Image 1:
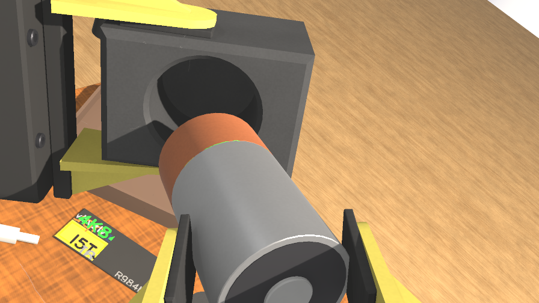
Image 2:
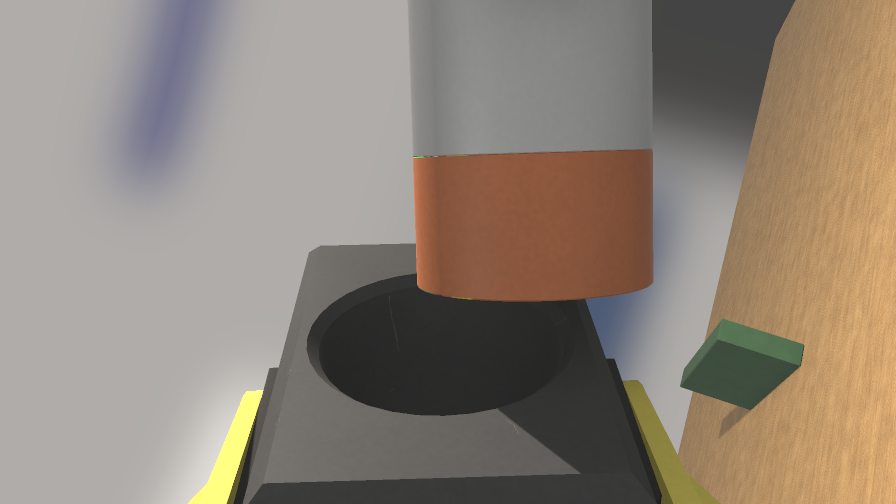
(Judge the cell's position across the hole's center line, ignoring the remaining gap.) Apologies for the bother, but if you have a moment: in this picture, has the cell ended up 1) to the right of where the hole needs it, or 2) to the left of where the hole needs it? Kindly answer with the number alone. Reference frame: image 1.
1
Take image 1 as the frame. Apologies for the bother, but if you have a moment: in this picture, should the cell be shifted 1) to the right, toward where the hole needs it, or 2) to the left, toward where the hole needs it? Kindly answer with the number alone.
2
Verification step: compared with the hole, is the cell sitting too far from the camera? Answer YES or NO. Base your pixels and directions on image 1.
YES
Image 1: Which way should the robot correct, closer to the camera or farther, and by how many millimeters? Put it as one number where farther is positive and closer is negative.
-13 mm
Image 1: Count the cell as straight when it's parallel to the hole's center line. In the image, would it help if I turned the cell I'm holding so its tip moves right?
Yes
